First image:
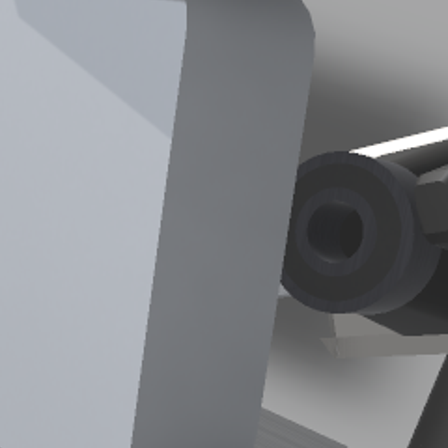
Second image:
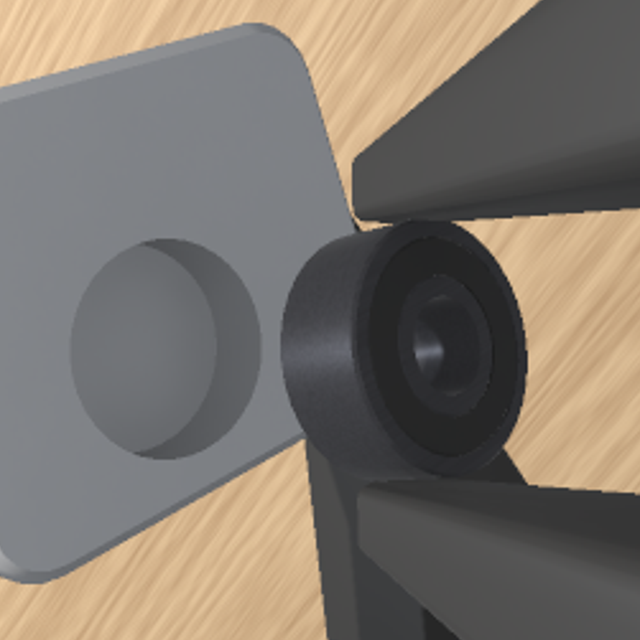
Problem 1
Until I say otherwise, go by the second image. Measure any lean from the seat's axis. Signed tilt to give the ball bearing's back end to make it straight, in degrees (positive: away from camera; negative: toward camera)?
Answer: -3°
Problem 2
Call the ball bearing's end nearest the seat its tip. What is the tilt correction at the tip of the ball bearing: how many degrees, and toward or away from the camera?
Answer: 3° away from the camera
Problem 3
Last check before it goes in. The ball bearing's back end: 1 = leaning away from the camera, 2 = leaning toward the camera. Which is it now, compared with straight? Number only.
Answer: 1
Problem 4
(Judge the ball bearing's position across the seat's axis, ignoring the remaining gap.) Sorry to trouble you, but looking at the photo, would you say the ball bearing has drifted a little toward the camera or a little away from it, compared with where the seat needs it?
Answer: away
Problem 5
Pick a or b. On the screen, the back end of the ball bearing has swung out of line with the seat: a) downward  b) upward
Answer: b
